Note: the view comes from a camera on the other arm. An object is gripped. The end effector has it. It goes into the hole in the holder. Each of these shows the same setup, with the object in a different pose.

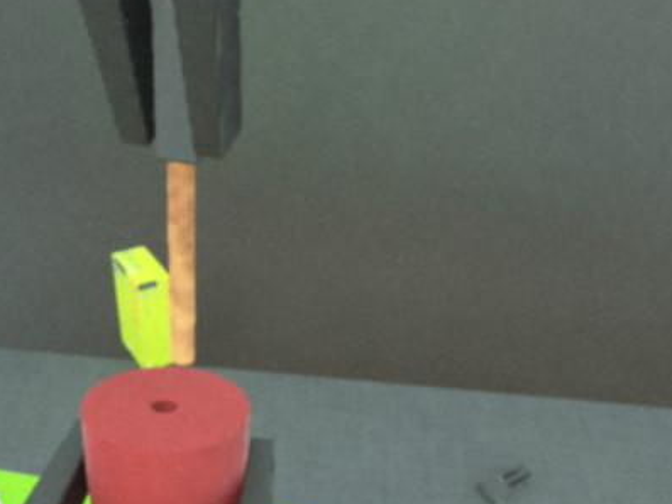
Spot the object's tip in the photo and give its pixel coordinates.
[182, 359]
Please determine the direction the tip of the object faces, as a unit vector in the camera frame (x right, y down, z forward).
[-0.12, 0.83, 0.54]

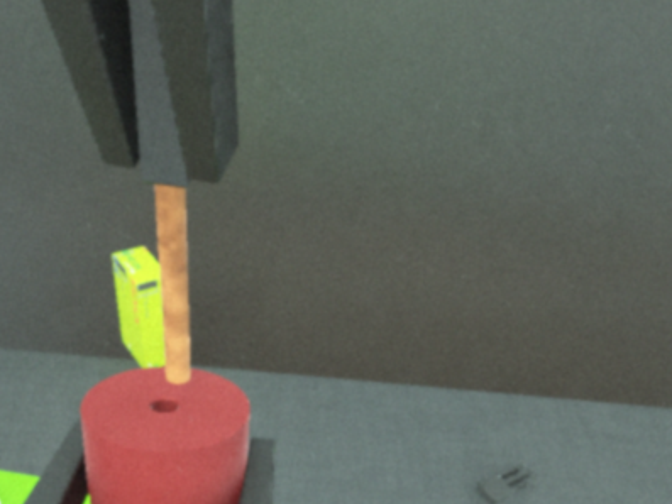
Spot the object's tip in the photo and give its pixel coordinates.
[177, 376]
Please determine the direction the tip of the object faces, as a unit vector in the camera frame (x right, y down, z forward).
[-0.12, 0.75, 0.65]

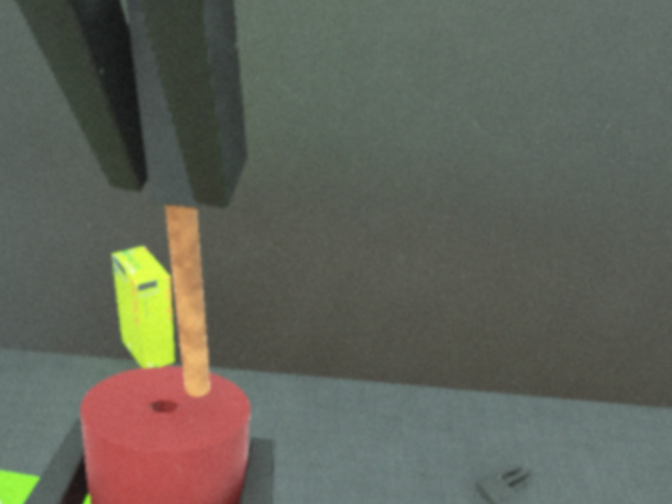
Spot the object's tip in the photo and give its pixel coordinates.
[197, 388]
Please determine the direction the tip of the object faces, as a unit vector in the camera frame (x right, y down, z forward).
[-0.08, 0.70, 0.71]

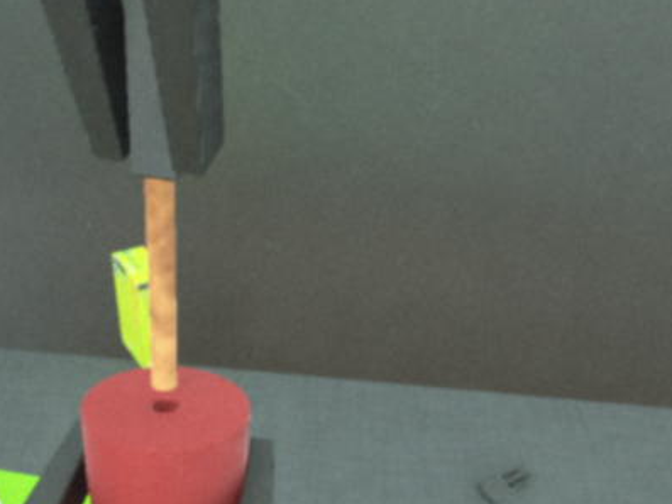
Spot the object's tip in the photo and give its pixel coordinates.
[164, 384]
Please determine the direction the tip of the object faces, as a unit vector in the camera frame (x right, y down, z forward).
[-0.12, 0.83, 0.54]

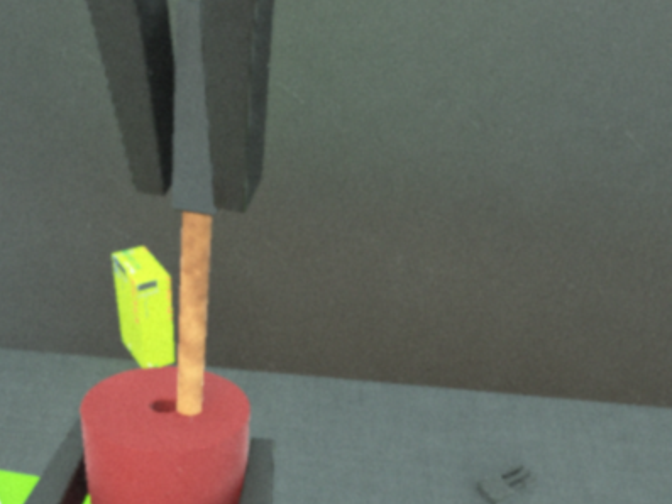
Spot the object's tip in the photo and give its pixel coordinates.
[189, 408]
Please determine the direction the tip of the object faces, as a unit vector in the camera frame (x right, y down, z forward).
[-0.16, 0.83, 0.54]

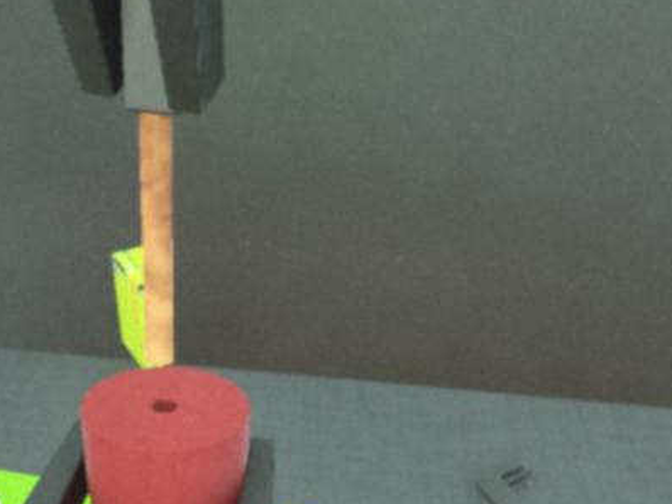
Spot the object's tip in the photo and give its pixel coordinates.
[159, 359]
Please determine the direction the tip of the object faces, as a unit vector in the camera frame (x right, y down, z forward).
[-0.10, 0.89, 0.44]

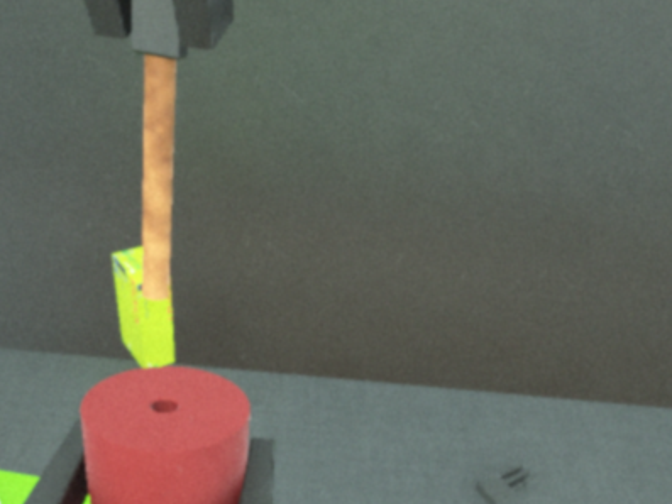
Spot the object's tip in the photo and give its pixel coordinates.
[155, 295]
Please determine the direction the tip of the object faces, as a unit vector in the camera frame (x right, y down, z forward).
[-0.16, 0.84, 0.51]

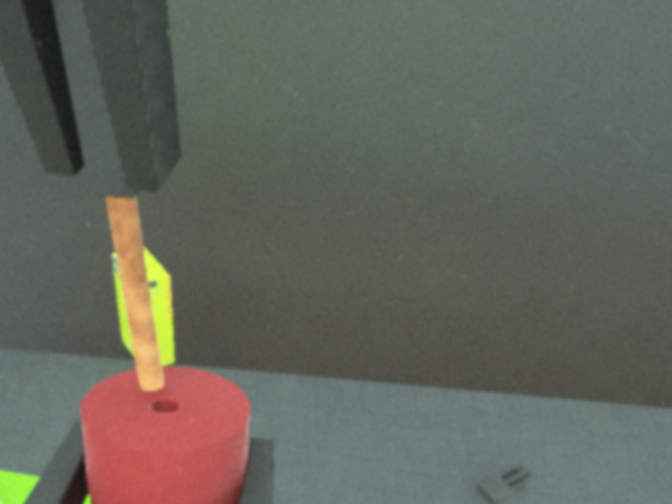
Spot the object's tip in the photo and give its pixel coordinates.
[152, 383]
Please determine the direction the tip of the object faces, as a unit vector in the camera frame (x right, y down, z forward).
[-0.05, 0.75, 0.66]
